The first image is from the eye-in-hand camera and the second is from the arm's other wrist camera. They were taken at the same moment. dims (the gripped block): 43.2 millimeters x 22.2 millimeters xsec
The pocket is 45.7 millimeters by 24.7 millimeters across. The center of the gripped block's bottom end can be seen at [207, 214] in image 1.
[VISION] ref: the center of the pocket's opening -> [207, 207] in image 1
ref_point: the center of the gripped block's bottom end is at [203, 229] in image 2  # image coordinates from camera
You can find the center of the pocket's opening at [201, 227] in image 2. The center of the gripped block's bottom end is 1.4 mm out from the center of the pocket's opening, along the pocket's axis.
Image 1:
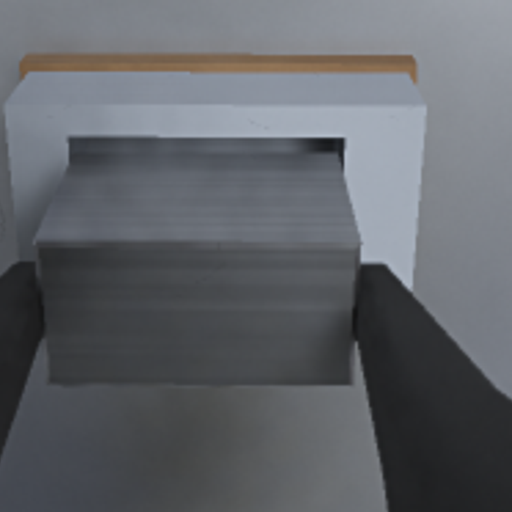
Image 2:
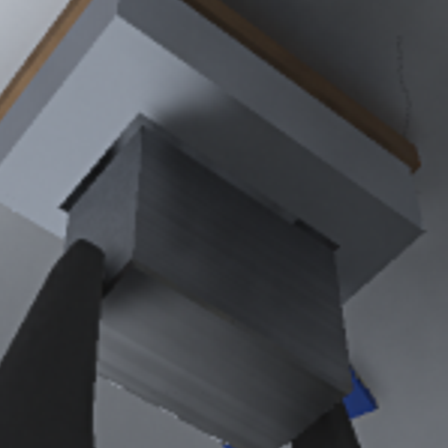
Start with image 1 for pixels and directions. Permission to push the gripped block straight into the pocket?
Yes. It's lined up and straight, so guide it straight in.
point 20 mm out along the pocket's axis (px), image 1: [202, 255]
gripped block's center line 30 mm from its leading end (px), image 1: [200, 292]
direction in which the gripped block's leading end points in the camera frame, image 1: [0.00, -0.43, 0.90]
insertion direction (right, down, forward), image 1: [0.00, -0.43, 0.90]
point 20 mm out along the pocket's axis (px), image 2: [201, 296]
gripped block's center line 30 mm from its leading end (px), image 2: [203, 338]
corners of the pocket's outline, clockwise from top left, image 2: [139, 112], [340, 246], [254, 325], [58, 207]
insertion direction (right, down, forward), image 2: [0.00, -0.68, 0.73]
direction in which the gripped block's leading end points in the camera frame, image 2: [0.00, -0.68, 0.74]
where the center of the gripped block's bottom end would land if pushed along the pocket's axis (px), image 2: [203, 224]
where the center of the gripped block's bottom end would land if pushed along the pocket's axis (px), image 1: [207, 211]
